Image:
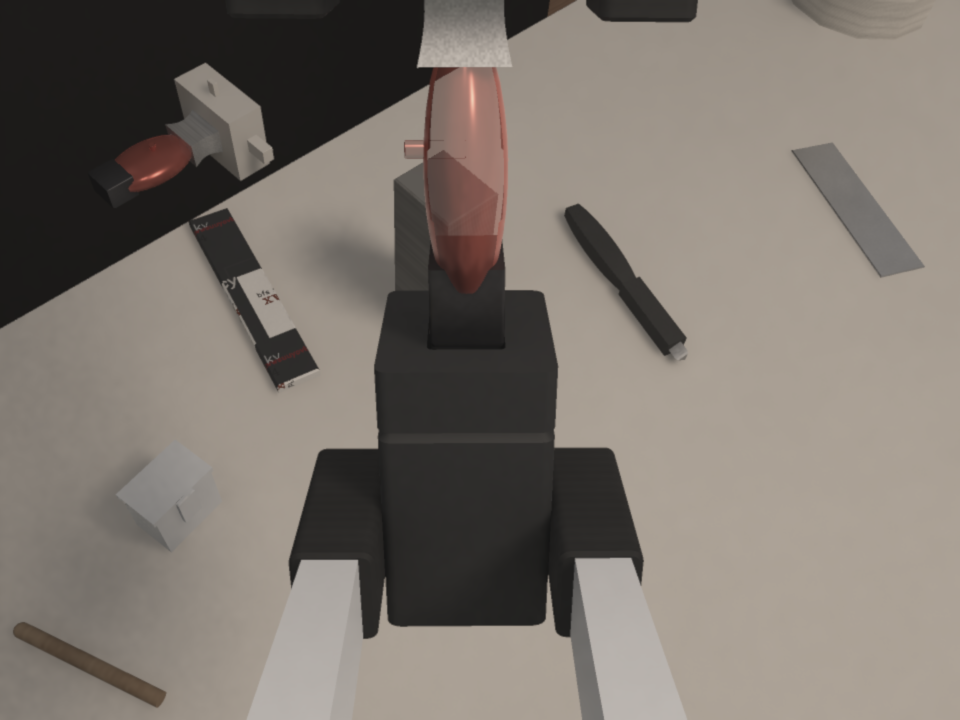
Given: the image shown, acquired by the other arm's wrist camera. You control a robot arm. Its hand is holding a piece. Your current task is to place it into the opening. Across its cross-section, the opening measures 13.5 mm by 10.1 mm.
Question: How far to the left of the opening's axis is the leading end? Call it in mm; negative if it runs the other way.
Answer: -0.1
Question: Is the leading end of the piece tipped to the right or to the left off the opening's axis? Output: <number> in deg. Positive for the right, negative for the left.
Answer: 0
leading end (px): (467, 326)
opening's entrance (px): (466, 327)
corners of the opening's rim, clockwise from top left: (430, 307), (502, 307), (505, 349), (426, 349)
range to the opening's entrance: 12.3 cm
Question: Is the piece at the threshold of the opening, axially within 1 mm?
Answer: yes
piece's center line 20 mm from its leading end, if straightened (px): (466, 180)
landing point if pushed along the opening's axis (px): (467, 327)
